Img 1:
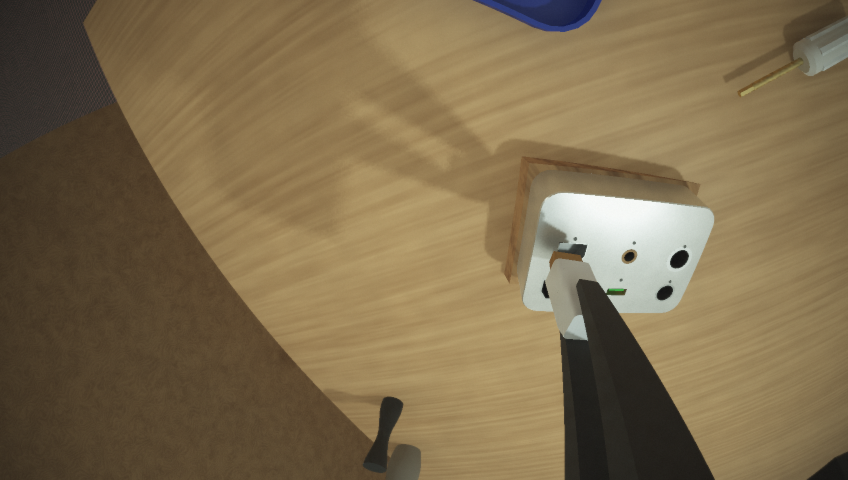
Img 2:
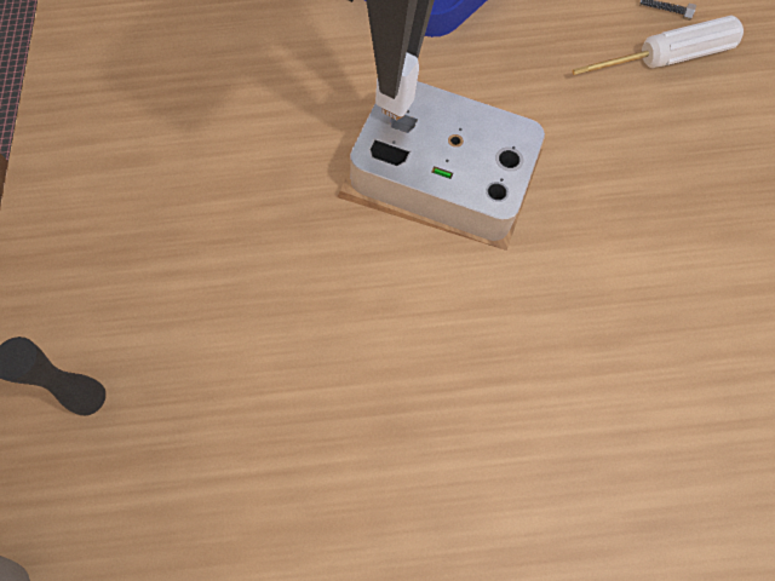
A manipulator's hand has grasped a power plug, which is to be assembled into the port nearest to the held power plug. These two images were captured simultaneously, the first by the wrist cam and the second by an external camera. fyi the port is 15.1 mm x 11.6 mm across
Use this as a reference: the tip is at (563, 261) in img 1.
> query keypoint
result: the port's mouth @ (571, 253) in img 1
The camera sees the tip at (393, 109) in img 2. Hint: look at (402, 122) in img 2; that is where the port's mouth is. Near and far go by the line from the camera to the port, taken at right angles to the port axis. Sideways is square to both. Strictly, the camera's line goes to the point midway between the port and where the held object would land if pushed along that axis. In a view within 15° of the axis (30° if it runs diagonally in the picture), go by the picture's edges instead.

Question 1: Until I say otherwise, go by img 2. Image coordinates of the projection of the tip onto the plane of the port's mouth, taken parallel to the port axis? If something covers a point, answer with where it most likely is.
(393, 118)
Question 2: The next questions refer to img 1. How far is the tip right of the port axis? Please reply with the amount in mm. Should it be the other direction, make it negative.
-5.5
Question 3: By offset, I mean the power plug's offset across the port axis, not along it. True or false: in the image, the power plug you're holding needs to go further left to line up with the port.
False
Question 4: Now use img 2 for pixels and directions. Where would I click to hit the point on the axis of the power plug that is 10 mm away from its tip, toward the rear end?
(394, 99)
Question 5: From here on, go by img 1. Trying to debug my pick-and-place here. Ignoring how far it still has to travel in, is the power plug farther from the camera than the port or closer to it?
Closer
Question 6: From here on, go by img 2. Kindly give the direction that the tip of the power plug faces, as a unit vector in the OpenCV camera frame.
[-0.06, 0.32, 0.95]
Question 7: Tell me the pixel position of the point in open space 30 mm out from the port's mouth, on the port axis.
(406, 88)
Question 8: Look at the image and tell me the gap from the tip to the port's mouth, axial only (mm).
8.3 mm
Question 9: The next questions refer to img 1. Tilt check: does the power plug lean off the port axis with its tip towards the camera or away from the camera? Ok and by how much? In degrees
Towards, 4 deg
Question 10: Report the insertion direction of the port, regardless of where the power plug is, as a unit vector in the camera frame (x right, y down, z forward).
[0.08, -0.53, 0.84]
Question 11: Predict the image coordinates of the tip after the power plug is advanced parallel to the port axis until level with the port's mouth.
(559, 252)
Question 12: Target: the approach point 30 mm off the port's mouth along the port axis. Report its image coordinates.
(586, 291)
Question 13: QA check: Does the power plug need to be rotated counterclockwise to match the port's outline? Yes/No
Yes
